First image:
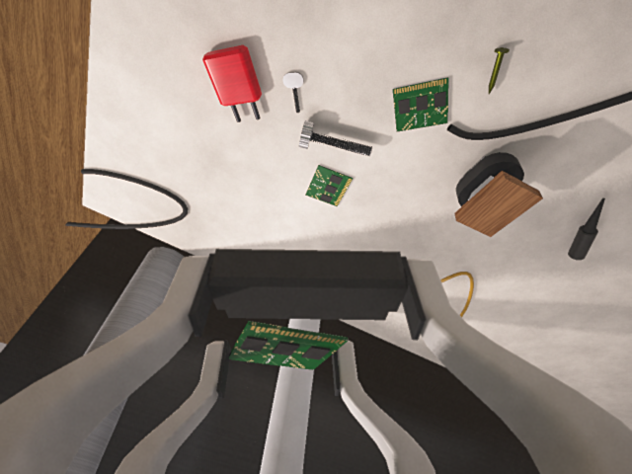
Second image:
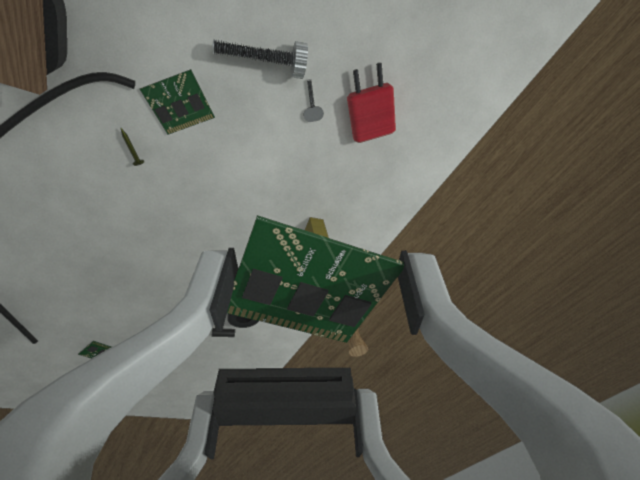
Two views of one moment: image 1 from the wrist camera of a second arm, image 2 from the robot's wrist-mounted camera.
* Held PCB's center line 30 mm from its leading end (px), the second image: (322, 263)
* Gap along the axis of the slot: 27 mm
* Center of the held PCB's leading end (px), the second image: (287, 326)

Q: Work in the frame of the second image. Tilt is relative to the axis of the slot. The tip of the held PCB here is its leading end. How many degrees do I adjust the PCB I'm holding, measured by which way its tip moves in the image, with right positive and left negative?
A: 21°

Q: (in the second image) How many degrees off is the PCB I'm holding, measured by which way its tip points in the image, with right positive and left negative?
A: -21°
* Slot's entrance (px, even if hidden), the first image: (307, 305)
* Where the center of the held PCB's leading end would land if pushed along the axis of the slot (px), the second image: (290, 372)

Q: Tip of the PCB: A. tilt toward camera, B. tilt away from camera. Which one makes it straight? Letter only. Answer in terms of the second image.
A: A
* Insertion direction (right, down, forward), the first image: [0.01, -0.63, -0.77]
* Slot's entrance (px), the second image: (284, 379)
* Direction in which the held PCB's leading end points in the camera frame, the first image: [0.37, -0.60, -0.70]

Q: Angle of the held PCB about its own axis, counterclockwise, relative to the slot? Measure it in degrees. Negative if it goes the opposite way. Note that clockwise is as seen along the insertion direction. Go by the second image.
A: -1

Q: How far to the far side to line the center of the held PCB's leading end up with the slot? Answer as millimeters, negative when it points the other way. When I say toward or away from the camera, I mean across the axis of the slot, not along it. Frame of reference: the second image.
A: -2
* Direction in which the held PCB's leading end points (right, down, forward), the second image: [-0.36, 0.73, 0.58]
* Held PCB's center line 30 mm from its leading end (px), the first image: (277, 357)
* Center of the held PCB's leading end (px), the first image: (300, 331)

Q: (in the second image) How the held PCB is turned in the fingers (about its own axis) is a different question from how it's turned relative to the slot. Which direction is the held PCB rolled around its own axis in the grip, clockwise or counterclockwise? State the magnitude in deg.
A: Counterclockwise, 1°
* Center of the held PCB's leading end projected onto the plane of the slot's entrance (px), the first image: (300, 298)
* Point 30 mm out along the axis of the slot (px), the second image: (279, 327)
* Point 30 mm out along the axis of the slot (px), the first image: (306, 341)
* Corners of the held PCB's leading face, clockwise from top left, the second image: (225, 308), (345, 339), (346, 343), (224, 312)
